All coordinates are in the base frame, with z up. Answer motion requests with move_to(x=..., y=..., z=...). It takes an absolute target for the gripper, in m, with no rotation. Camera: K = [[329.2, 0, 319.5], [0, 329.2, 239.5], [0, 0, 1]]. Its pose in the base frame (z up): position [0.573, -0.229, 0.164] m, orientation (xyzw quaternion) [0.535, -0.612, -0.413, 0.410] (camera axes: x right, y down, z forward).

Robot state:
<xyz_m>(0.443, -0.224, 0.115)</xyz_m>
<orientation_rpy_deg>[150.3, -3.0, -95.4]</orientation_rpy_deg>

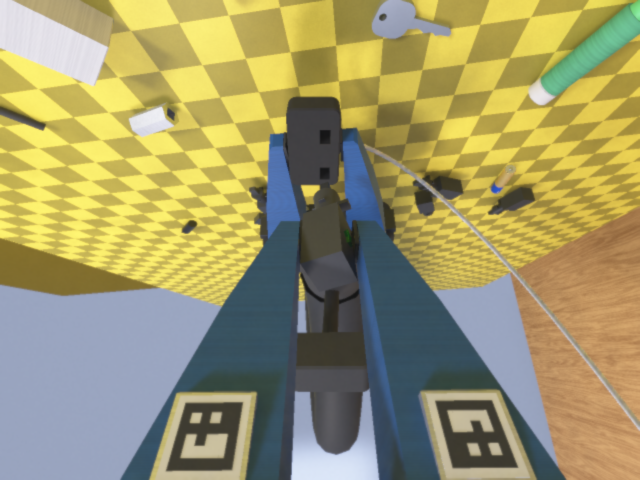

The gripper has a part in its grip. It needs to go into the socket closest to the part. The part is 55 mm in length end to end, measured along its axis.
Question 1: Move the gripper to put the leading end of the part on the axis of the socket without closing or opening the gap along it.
move_to(x=0.440, y=-0.223, z=0.116)
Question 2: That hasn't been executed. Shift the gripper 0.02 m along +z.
move_to(x=0.443, y=-0.224, z=0.135)
